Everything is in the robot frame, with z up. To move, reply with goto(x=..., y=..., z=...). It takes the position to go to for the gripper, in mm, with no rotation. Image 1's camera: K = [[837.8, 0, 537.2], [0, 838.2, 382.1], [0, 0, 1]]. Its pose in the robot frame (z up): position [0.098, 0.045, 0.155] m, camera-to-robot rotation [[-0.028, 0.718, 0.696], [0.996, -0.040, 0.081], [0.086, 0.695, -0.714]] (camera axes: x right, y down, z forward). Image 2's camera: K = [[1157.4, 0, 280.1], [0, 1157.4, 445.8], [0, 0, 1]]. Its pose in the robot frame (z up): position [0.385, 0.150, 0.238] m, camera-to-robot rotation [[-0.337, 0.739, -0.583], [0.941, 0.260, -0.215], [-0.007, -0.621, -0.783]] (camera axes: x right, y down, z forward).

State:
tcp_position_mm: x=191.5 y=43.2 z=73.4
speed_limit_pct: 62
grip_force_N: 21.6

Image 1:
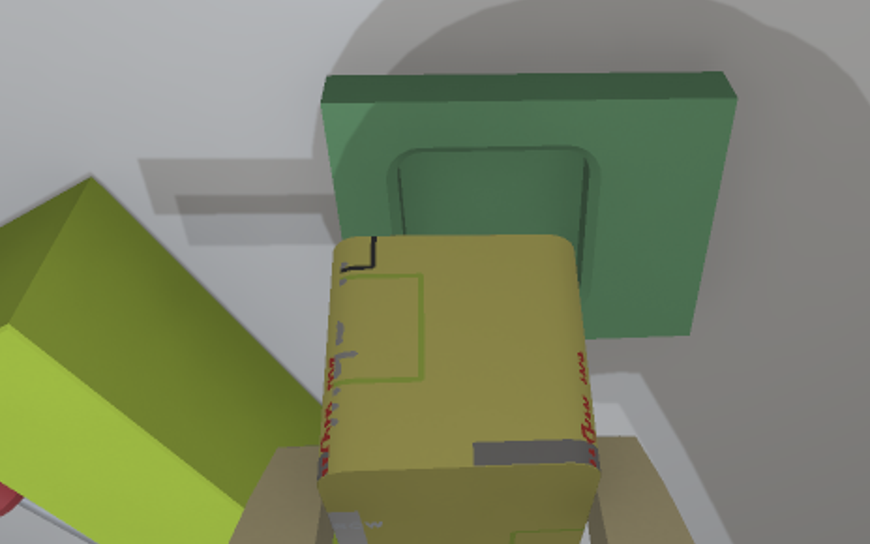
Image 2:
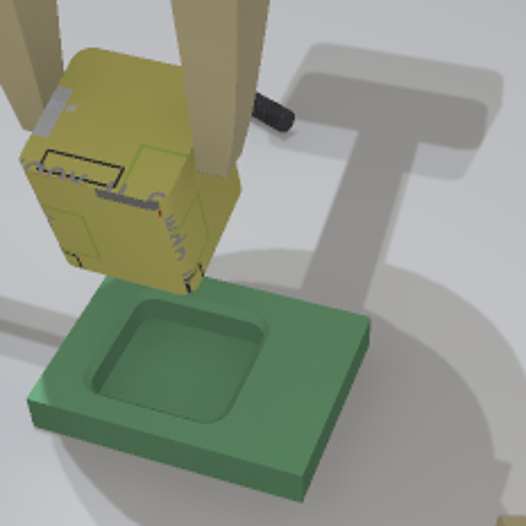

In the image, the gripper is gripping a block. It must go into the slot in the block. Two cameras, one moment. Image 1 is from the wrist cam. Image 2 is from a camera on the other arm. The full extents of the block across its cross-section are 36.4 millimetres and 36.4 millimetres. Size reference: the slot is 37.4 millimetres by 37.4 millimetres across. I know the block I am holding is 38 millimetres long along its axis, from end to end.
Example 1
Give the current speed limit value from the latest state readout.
62%

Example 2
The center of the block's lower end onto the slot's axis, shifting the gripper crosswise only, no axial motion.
goto(x=201.9, y=51.2, z=73.4)

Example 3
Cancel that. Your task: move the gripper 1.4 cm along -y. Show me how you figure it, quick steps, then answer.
Now at x=191.5 y=43.2 z=73.4
Move by x=0.0 y=-14.0 z=0.0
x: 191.5 + 0.0 = 191.5
y: 43.2 - 14.0 = 29.2
z: 73.4 + 0.0 = 73.4
Answer: goto(x=191.5, y=29.2, z=73.4)
